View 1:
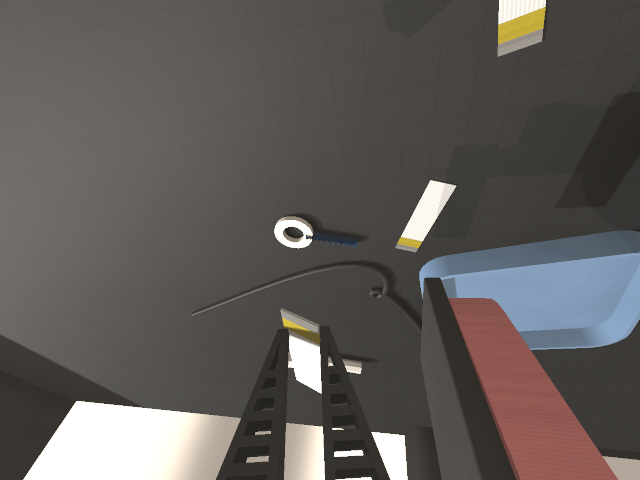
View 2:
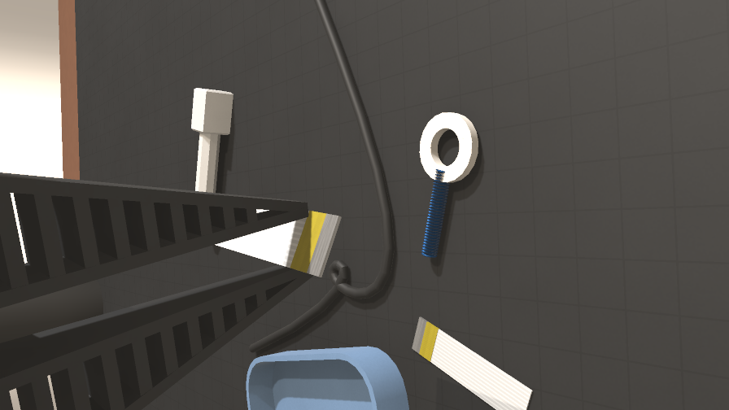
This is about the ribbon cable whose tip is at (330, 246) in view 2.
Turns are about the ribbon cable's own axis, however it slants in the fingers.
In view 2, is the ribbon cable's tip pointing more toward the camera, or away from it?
Toward
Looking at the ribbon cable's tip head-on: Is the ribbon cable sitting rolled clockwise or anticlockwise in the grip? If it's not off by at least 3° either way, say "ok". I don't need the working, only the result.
Clockwise
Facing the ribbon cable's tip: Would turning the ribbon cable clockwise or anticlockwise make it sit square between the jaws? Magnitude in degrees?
Anticlockwise, 31°
